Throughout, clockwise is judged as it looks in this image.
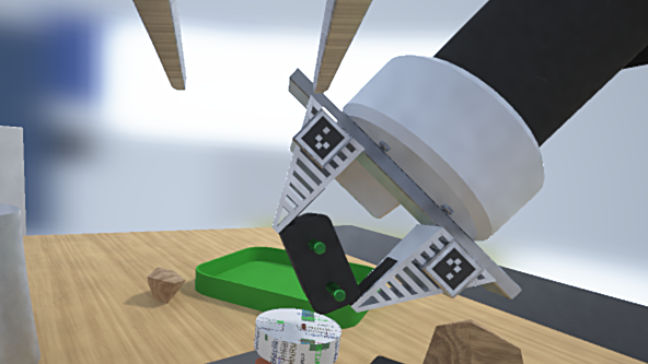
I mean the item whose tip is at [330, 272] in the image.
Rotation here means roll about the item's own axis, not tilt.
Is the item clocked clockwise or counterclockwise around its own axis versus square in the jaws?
Clockwise

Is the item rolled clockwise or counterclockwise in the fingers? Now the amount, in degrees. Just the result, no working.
Clockwise, 22°
